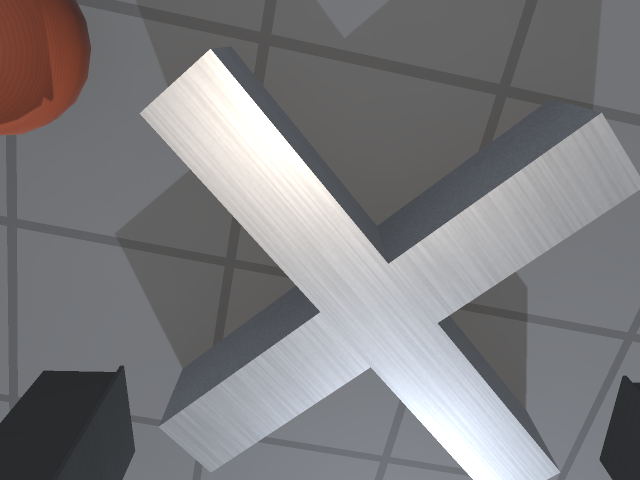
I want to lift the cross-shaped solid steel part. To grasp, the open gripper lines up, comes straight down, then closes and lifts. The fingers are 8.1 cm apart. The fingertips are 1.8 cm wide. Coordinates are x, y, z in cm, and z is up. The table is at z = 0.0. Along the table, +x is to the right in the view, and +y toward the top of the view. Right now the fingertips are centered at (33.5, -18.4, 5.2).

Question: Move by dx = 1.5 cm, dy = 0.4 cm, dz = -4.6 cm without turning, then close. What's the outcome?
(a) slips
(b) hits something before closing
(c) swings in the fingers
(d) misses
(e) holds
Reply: e

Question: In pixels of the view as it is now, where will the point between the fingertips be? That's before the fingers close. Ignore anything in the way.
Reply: (416, 276)

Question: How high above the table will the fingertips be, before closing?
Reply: 0.6 cm

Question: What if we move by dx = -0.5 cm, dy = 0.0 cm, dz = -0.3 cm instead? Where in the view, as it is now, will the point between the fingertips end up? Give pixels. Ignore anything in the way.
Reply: (340, 402)

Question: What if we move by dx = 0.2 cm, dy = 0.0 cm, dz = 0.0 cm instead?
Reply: (380, 414)
